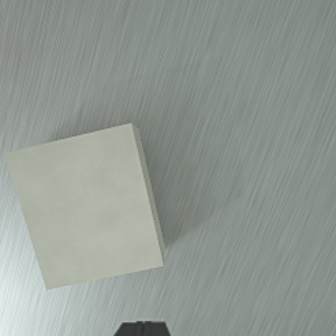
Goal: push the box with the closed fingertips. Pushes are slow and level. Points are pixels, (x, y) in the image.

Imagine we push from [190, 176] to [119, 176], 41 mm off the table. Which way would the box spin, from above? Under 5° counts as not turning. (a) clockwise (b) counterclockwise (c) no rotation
b
